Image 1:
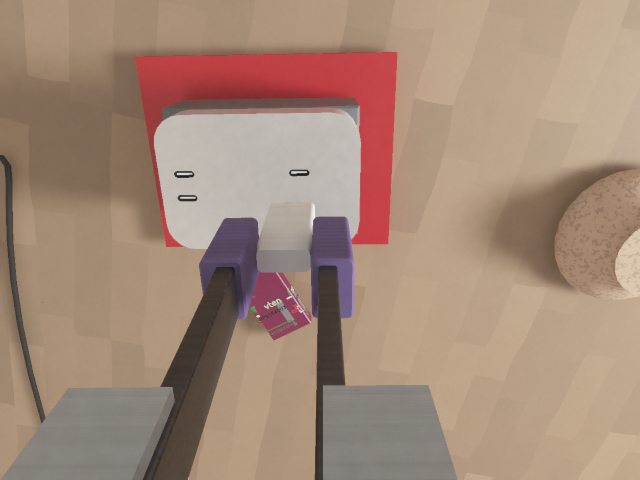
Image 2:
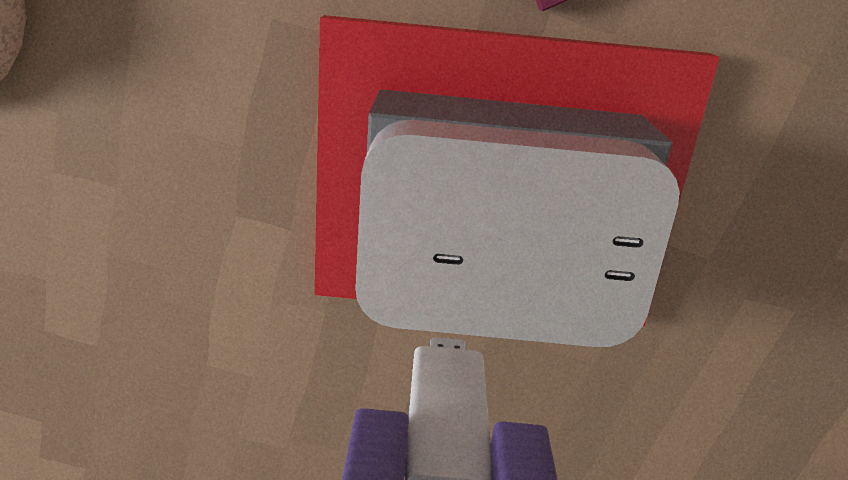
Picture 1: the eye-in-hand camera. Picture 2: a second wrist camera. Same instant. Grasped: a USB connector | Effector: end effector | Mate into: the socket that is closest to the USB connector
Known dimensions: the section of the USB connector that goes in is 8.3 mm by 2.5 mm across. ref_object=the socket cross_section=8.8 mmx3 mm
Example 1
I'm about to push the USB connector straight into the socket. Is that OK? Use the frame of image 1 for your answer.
Yes. It's lined up and straight, so push it straight in.
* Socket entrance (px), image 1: x=299, y=172
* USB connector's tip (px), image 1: x=293, y=205
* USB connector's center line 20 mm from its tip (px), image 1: x=289, y=226
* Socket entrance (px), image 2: x=448, y=259
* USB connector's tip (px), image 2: x=448, y=342
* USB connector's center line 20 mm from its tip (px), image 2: x=448, y=399
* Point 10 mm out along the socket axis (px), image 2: x=448, y=275
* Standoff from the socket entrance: 42 mm
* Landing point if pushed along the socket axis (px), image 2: x=448, y=259
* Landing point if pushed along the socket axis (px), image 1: x=299, y=172
